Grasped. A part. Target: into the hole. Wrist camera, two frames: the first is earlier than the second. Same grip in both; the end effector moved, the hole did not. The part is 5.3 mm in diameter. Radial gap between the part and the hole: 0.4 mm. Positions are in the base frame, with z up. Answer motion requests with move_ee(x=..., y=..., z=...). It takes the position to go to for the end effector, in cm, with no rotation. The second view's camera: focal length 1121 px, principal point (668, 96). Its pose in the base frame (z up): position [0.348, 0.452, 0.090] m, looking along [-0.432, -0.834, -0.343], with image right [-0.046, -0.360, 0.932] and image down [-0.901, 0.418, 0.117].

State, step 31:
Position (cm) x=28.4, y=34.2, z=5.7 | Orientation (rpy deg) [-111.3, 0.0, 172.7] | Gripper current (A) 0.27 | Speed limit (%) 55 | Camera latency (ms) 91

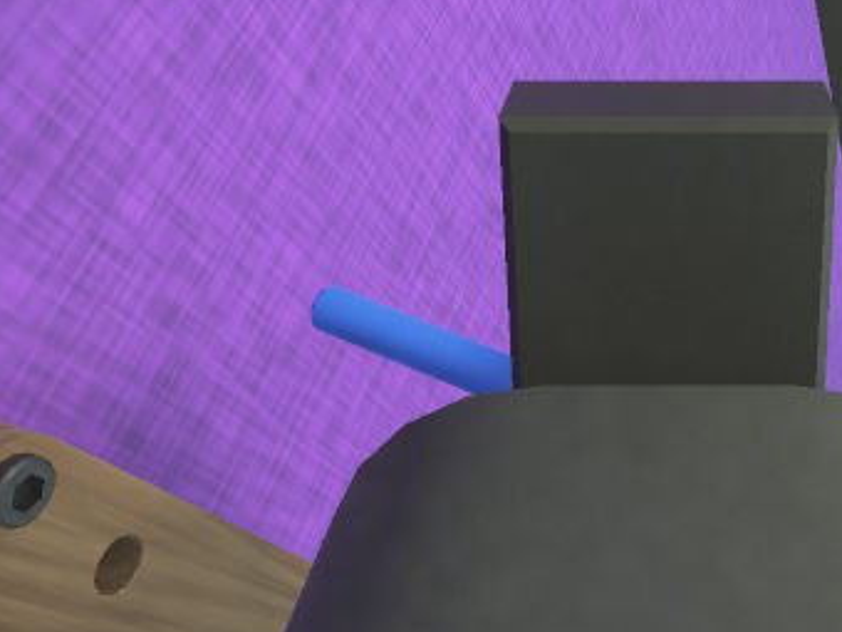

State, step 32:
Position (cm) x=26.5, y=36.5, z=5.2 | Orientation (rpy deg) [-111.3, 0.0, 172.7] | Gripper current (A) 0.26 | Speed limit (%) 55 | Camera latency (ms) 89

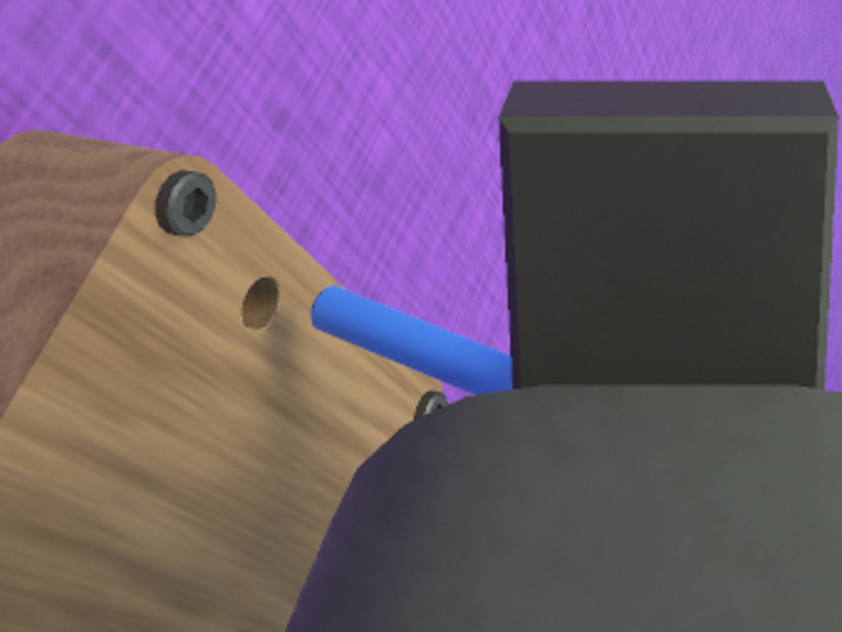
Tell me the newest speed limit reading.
55%
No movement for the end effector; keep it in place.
move_ee(x=26.5, y=36.5, z=5.2)
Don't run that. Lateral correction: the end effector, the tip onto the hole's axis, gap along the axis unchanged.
move_ee(x=26.5, y=36.7, z=5.2)
